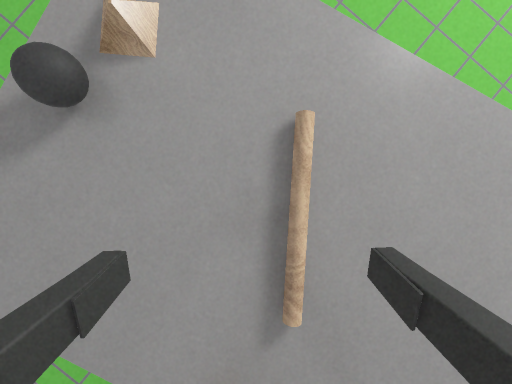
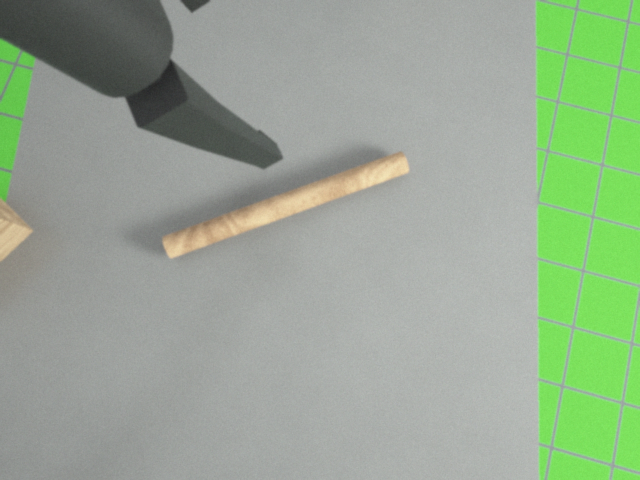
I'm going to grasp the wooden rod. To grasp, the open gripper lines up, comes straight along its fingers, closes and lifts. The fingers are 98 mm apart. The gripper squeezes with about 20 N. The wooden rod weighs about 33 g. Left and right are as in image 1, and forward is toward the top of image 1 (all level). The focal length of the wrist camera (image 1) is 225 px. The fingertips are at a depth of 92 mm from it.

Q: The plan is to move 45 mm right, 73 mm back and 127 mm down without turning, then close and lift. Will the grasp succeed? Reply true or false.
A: true

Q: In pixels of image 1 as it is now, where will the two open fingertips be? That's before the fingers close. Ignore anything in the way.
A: (245, 297) and (345, 295)

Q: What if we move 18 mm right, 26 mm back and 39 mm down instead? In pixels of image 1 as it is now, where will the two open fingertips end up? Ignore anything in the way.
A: (197, 287) and (364, 284)

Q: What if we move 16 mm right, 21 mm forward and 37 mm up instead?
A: (112, 228) and (508, 224)
